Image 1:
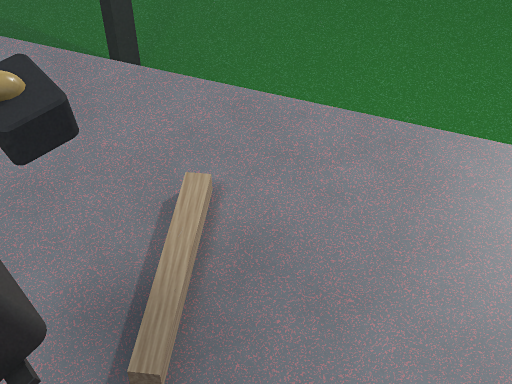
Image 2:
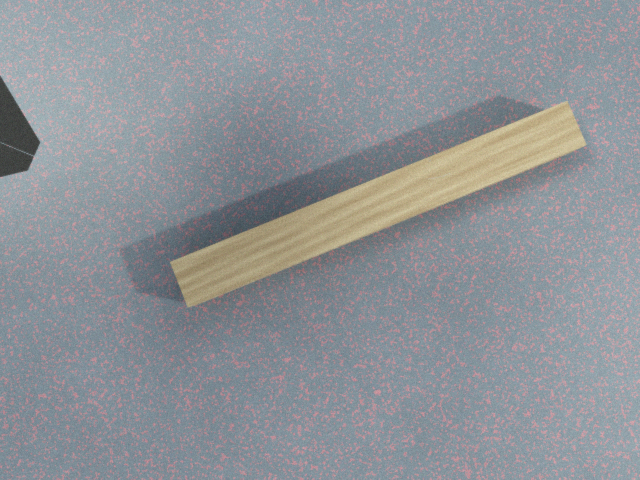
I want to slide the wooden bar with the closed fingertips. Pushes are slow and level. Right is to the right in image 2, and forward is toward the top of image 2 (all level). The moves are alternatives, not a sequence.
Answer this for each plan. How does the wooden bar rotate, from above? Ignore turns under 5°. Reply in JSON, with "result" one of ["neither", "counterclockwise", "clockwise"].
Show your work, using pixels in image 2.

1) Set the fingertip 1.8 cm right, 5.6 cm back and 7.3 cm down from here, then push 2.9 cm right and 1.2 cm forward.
Center of mass: [377, 205]
Path: [140, 303] to [203, 278]
The line of the push goes through the center of mass.
That leaves almost no lever to turn it.
Answer: {"result": "neither"}

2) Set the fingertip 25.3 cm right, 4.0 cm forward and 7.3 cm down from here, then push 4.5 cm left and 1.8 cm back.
Center of mass: [377, 205]
Path: [636, 100] to [542, 139]
The line of the push goes through the center of mass.
That leaves almost no lever to turn it.
Answer: {"result": "neither"}
